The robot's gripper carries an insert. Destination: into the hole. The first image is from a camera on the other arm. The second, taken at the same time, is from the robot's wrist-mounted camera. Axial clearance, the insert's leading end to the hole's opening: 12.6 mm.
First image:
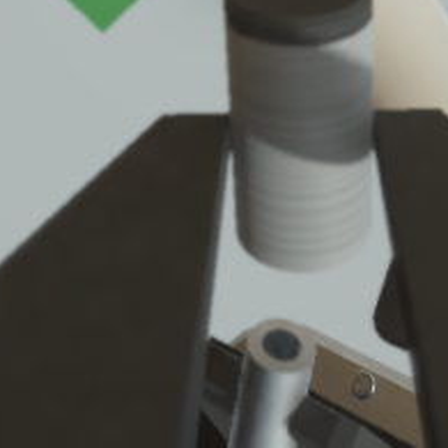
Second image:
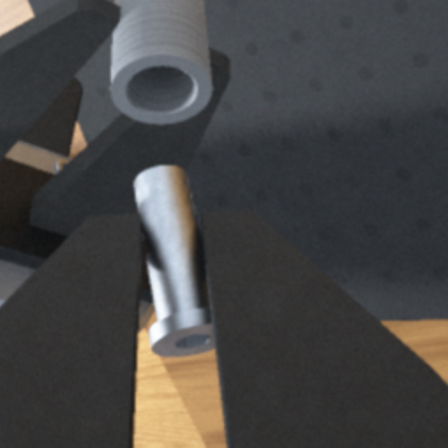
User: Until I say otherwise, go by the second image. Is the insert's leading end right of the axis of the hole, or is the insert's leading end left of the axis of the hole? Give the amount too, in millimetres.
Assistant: left, 0.5 mm

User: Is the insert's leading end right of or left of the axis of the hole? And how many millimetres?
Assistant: left, 0.5 mm

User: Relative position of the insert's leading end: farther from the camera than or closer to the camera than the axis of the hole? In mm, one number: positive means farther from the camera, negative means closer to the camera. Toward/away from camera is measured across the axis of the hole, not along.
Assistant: +6.1

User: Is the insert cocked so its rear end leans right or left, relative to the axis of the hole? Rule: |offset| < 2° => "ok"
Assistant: right

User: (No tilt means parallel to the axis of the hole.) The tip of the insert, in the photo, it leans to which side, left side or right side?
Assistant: left

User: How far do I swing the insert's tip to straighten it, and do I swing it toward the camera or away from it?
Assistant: 6°, away from the camera

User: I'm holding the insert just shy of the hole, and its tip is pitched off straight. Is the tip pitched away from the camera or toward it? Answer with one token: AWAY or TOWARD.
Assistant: TOWARD
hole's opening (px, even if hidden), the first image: (303, 224)
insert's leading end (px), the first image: (281, 344)
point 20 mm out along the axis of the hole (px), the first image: (307, 357)
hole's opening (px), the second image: (161, 91)
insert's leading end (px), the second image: (160, 180)
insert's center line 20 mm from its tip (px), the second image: (187, 311)
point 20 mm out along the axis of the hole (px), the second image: (164, 198)
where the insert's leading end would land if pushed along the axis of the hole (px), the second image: (159, 116)
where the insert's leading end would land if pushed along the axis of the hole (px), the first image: (278, 256)
